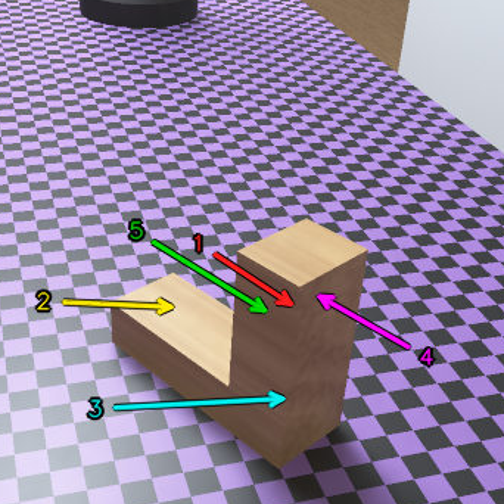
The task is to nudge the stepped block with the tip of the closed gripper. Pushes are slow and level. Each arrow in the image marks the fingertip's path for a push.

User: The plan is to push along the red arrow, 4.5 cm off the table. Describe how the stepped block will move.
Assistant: It slides along with almost no turn.
